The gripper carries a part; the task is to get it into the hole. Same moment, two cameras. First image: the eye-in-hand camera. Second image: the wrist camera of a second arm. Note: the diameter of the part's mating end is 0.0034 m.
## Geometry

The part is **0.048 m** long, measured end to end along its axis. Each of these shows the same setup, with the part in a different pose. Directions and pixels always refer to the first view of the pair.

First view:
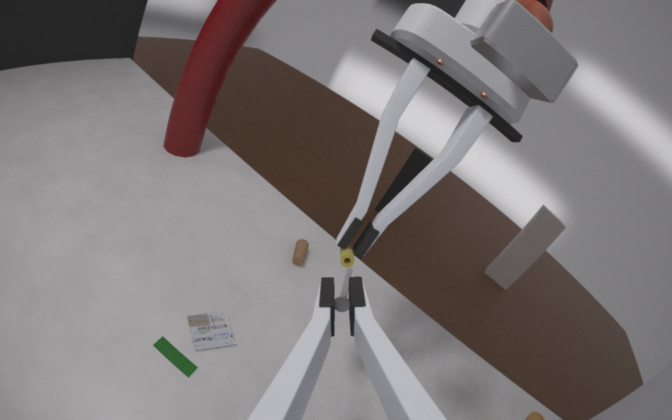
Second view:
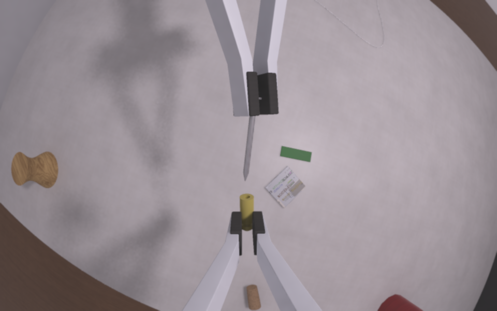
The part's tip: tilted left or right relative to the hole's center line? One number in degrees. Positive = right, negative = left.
7

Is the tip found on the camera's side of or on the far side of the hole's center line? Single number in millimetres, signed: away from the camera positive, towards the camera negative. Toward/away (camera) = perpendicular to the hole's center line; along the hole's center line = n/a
0.0

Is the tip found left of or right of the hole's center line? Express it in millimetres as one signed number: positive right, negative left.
1.1
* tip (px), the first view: (350, 267)
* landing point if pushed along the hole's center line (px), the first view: (349, 260)
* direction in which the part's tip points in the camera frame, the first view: [0.13, -0.15, 0.98]
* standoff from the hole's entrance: 10.8 mm

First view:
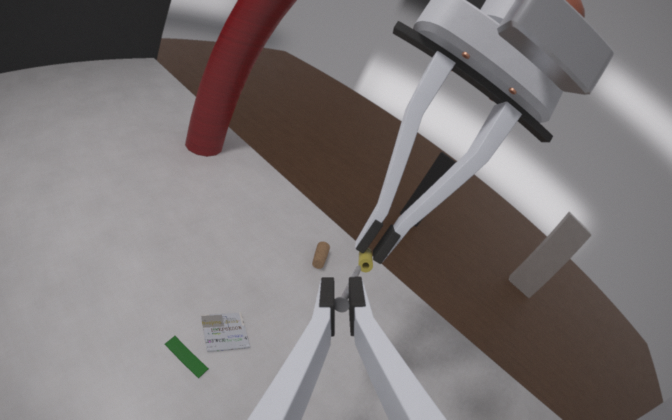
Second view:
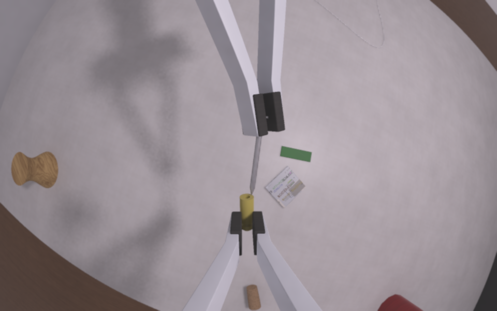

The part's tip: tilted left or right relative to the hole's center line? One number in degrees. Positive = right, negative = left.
9

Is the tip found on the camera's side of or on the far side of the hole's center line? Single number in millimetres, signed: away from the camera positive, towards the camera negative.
-0.1

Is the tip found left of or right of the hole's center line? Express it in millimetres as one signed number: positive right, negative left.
-3.4
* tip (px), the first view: (359, 265)
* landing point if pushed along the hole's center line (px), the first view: (359, 265)
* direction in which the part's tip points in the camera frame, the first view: [0.25, -0.18, 0.95]
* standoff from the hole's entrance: 0.2 mm

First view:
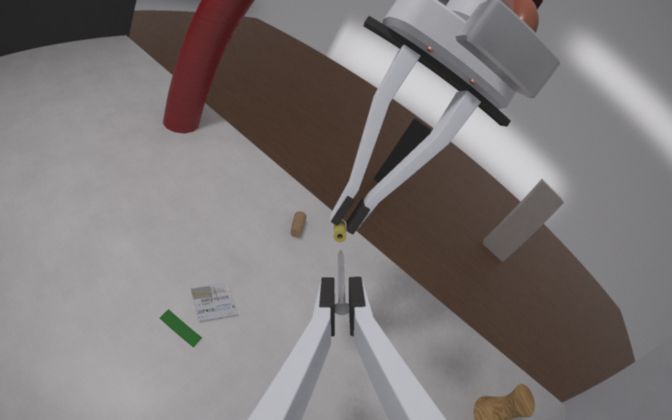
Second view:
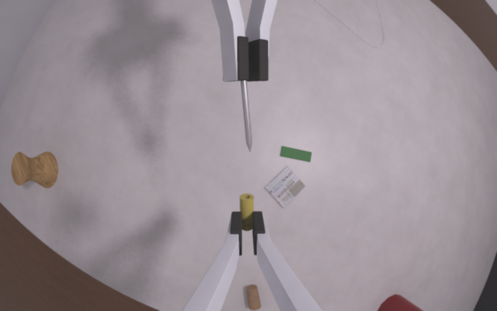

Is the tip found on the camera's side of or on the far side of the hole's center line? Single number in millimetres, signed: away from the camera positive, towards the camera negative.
-3.7
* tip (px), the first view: (340, 249)
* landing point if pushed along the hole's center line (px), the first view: (339, 231)
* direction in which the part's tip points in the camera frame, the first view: [0.00, -0.43, 0.90]
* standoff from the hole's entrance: 28.9 mm
